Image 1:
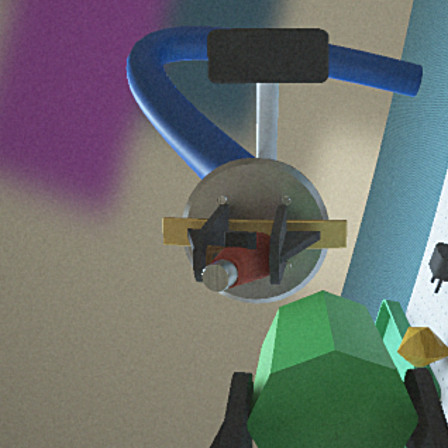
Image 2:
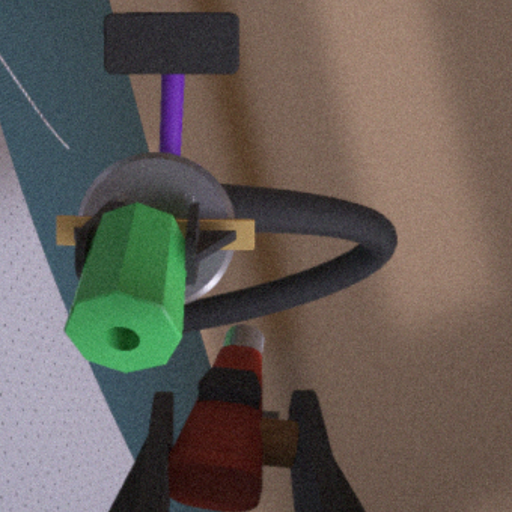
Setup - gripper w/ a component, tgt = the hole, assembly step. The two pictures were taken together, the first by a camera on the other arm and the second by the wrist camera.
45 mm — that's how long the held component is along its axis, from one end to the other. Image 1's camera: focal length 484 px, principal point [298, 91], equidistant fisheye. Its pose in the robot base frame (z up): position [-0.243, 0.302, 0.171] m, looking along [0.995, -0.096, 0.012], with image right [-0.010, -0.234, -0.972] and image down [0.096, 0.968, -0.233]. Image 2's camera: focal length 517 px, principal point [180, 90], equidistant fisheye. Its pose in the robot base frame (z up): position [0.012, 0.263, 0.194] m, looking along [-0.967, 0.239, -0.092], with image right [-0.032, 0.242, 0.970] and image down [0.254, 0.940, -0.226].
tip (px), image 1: [215, 278]
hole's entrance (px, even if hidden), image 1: [321, 348]
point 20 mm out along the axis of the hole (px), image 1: [319, 328]
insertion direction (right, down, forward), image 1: [0.00, -0.16, -0.99]
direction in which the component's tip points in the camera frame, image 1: [-0.19, -0.14, -0.97]
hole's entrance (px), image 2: [122, 339]
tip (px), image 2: [244, 337]
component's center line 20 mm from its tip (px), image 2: [232, 396]
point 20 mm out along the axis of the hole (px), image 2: [112, 389]
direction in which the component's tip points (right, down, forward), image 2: [0.23, -0.30, 0.93]
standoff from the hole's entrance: 16.1 mm
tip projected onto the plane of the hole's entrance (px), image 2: [241, 296]
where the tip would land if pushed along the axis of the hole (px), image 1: [206, 290]
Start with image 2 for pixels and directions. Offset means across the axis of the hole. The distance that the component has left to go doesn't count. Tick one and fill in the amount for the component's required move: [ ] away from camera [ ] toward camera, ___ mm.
Away from camera, 20.3 mm
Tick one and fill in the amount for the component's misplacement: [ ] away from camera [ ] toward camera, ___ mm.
Toward camera, 20.3 mm
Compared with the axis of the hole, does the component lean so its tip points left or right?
right
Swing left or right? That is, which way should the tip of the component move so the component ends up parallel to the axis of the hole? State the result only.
left
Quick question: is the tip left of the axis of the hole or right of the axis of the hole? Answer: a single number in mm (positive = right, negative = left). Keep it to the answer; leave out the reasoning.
+33.2
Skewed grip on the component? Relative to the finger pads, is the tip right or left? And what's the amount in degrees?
right, 11 deg
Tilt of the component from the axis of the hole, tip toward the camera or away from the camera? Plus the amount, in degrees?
0 deg
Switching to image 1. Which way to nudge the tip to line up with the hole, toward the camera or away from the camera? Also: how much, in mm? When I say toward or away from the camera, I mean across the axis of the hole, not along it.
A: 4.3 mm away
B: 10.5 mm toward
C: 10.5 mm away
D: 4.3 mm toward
C
